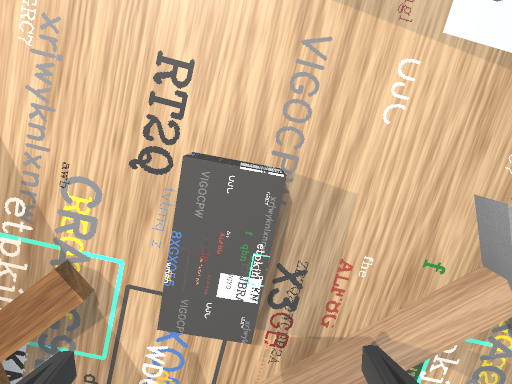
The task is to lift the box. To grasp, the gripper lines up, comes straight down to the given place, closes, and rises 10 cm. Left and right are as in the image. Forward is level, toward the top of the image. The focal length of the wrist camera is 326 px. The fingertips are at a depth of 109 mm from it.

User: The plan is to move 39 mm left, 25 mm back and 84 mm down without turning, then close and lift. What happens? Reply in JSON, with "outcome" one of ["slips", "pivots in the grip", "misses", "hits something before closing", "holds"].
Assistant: {"outcome": "hits something before closing"}

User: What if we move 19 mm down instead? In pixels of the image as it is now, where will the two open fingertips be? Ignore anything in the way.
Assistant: (101, 328) and (345, 324)

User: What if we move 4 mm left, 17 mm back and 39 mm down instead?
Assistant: (114, 335) and (321, 331)

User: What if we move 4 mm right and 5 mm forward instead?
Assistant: (87, 348) and (375, 342)

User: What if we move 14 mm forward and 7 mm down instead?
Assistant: (81, 314) and (357, 309)

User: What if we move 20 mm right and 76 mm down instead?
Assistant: (181, 267) and (350, 264)

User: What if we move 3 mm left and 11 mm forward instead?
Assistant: (63, 334) and (356, 329)

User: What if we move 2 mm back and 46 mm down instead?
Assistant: (127, 297) and (328, 294)
